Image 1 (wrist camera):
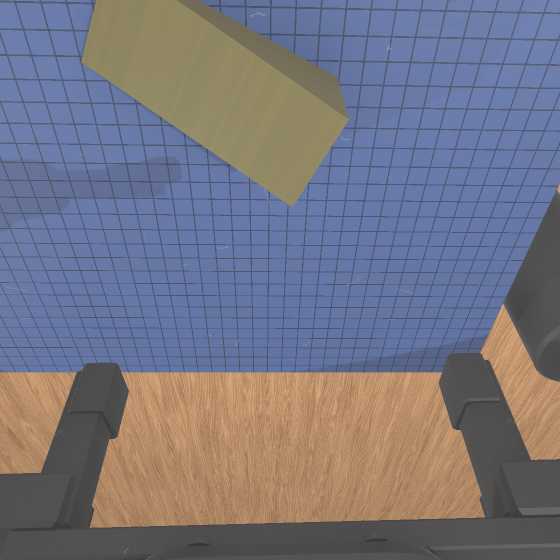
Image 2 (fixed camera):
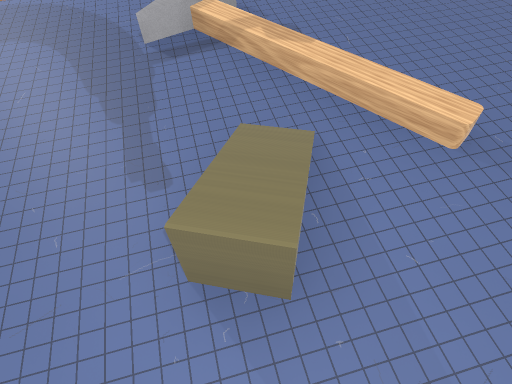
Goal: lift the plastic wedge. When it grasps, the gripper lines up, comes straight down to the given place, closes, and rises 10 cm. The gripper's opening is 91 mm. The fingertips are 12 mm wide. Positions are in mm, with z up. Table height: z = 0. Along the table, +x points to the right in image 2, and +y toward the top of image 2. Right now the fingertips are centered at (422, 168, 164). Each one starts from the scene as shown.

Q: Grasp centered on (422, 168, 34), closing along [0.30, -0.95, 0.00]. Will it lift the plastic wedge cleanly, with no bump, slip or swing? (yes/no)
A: no

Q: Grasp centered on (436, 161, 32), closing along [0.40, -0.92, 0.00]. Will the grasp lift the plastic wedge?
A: No

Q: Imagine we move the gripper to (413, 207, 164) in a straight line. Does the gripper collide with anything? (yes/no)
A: no

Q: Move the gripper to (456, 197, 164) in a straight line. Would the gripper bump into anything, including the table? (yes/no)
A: no
